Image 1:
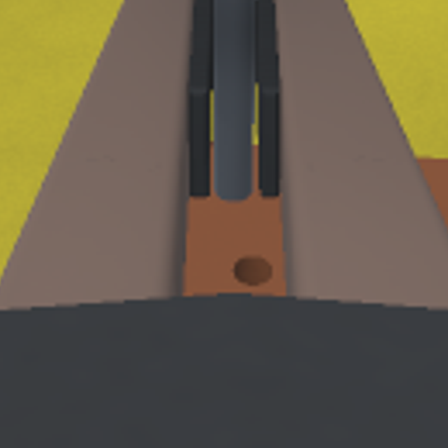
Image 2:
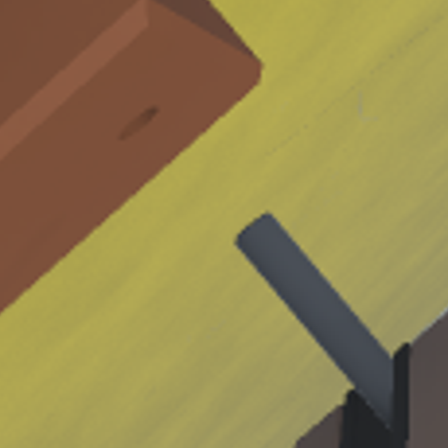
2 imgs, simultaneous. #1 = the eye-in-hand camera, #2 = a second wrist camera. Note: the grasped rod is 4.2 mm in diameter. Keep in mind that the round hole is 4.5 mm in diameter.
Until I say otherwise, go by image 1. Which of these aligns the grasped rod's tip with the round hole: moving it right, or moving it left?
right
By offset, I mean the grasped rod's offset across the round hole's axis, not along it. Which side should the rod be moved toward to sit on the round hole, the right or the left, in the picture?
right
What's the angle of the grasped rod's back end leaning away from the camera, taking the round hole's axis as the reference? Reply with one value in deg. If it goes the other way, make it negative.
1.2
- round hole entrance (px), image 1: [253, 270]
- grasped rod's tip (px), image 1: [233, 190]
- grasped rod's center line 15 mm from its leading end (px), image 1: [234, 81]
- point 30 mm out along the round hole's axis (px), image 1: [255, 65]
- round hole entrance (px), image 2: [138, 123]
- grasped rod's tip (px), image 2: [251, 226]
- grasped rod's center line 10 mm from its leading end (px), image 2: [324, 314]
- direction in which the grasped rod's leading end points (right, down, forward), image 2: [-0.64, -0.77, 0.02]
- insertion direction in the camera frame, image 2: [-0.64, -0.77, 0.04]
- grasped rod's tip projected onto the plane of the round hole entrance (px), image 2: [151, 106]
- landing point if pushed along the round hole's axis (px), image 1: [233, 278]
